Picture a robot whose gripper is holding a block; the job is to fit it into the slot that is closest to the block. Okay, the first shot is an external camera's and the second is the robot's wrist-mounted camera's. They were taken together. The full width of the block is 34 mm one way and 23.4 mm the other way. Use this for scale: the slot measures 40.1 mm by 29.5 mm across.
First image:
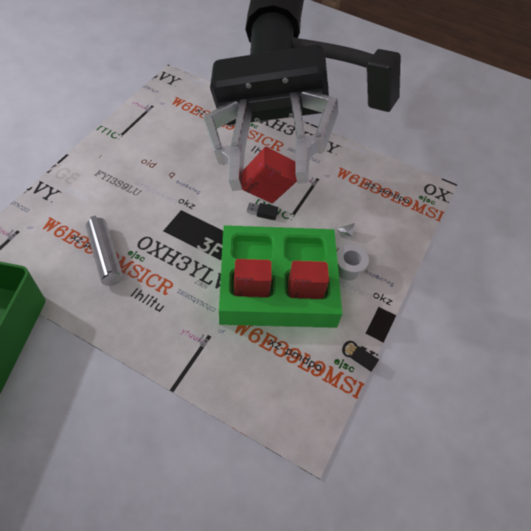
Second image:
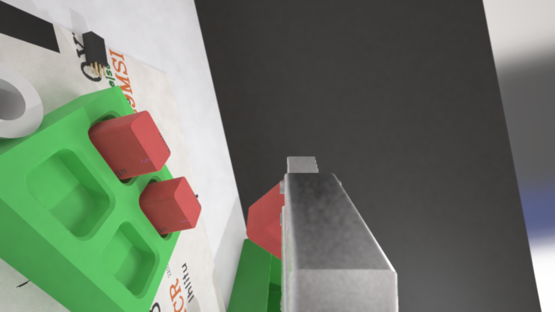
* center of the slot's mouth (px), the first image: (252, 246)
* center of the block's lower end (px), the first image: (258, 186)
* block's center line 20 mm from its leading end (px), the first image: (271, 174)
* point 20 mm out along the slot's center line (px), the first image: (253, 234)
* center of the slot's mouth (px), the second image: (134, 257)
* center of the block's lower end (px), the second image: (270, 235)
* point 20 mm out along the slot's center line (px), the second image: (165, 251)
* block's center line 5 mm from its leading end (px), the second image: (277, 230)
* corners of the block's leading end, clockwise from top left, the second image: (249, 204), (290, 234), (293, 268), (245, 236)
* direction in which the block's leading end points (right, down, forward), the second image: [-0.71, 0.61, 0.35]
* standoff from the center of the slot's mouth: 85 mm
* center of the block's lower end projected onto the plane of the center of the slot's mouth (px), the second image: (131, 260)
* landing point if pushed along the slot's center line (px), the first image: (254, 244)

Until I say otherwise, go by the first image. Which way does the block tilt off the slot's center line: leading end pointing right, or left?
left

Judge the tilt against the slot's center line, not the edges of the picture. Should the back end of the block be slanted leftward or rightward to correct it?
It should be slanted leftward.

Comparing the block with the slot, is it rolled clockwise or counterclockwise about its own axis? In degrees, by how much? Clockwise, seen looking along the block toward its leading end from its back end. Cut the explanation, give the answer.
1° clockwise

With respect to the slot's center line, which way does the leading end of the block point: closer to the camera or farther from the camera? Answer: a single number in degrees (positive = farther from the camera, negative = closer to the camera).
1

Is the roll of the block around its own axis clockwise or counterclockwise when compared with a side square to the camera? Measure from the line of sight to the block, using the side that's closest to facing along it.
counterclockwise

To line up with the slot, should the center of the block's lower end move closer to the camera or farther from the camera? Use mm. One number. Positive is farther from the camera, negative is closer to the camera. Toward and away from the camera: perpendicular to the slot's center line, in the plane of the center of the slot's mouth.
-3
